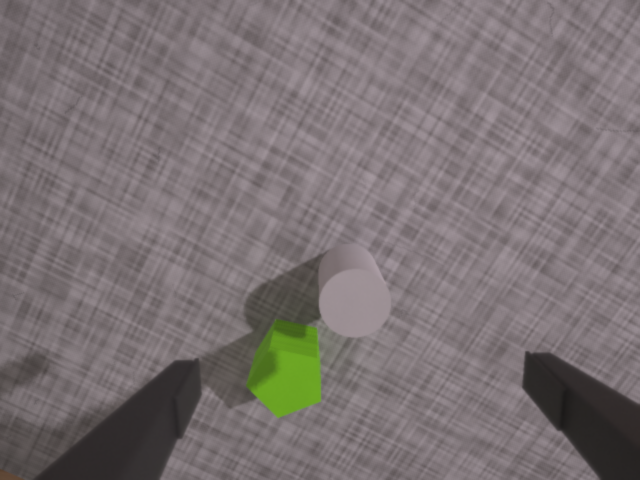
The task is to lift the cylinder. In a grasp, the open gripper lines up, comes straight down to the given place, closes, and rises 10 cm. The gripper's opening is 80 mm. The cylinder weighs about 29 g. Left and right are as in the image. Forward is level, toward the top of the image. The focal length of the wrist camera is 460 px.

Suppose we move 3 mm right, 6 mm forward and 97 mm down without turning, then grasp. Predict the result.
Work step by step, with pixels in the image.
Open fingertips: (260, 254) and (437, 250)
Their height above the table: 23 mm
Way in: clear.
The fingers overlap it by 23 mm from their tips.
They meet a corner or a slope.
That's too steep for friction to hold.
Answer: It slips out as the fingers close.
